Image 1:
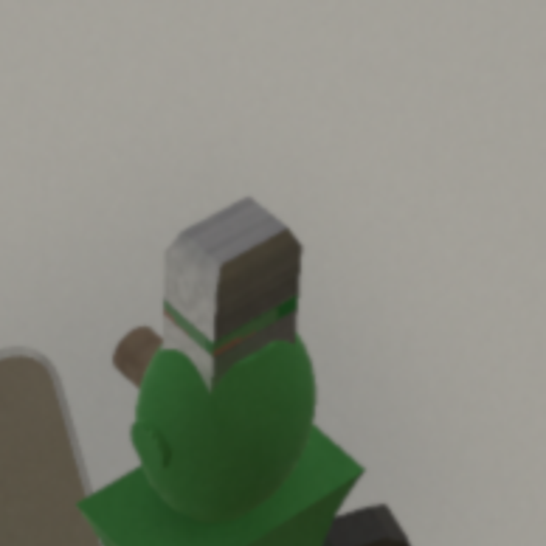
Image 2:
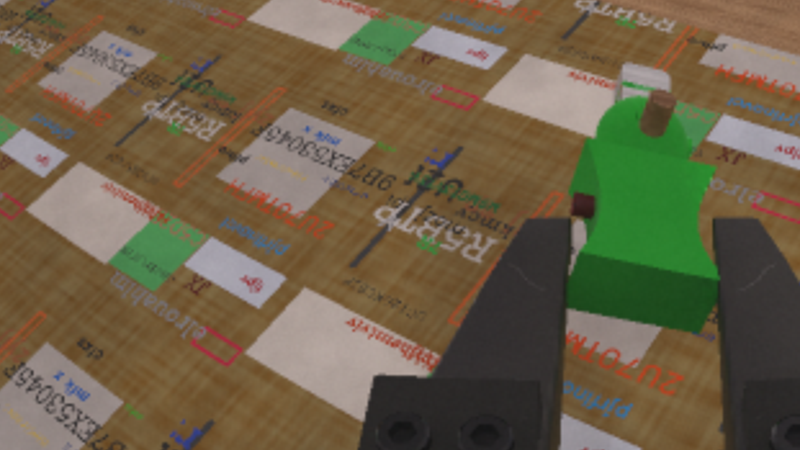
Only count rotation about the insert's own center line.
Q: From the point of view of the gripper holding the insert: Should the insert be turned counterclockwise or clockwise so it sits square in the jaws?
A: counterclockwise
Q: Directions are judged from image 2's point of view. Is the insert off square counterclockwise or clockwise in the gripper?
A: clockwise
